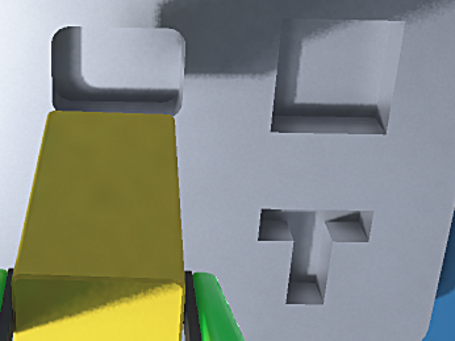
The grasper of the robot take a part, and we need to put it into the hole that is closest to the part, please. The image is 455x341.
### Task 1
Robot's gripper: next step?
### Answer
Tilt the part's back end 3° towards the camera, pivoting on its leading end. Move the part 4.2 mm towards the camera. Then slide it straight in.
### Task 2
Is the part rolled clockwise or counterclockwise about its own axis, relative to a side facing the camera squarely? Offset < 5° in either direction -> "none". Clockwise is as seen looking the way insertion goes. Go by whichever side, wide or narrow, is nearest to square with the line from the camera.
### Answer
none
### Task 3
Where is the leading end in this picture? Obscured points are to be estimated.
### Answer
[110, 149]
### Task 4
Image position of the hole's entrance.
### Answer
[117, 73]
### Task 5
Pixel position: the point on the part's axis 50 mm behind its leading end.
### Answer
[101, 275]
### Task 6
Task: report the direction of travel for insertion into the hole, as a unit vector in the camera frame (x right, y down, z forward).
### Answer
[-0.01, -0.46, 0.89]
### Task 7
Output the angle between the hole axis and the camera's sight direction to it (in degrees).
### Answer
20°
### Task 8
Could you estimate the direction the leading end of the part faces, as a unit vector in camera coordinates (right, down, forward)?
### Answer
[0.02, -0.50, 0.86]
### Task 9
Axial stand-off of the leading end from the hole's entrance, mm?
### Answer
38.7 mm
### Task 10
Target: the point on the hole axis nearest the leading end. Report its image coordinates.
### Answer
[119, 132]
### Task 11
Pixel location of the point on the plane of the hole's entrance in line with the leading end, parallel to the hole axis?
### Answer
[110, 88]
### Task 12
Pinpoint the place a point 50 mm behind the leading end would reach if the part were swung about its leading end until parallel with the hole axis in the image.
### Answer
[110, 264]
